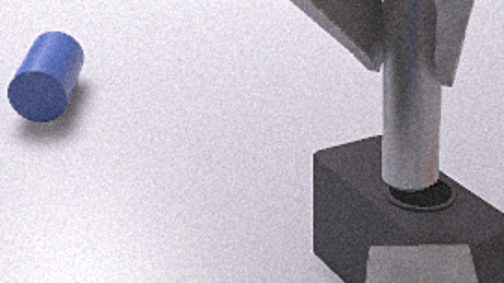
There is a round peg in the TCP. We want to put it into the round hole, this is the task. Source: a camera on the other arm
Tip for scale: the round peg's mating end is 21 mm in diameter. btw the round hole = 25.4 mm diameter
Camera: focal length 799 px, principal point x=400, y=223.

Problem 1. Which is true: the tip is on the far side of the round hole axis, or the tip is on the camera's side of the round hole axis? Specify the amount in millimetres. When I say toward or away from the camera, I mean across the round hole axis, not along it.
Camera's side, 17.8 mm
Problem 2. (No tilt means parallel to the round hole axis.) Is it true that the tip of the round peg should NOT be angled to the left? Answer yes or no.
no
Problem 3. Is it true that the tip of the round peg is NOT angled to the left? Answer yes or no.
yes
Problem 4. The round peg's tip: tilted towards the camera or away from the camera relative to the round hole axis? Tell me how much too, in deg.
Towards, 1.8°
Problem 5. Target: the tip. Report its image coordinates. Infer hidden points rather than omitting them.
x=410, y=180
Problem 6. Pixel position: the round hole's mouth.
x=420, y=190
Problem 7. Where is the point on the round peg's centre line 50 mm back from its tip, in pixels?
x=413, y=50
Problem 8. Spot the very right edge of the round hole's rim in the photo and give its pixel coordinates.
x=452, y=193
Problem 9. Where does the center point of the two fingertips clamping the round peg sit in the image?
x=416, y=52
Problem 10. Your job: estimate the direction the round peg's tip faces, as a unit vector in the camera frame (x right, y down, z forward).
[-0.01, 0.87, 0.50]
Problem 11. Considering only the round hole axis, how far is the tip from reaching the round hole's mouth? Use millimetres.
14.0 mm
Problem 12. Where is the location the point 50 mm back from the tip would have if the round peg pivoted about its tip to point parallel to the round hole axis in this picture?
x=419, y=52
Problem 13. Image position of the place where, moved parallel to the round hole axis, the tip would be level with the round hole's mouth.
x=407, y=212
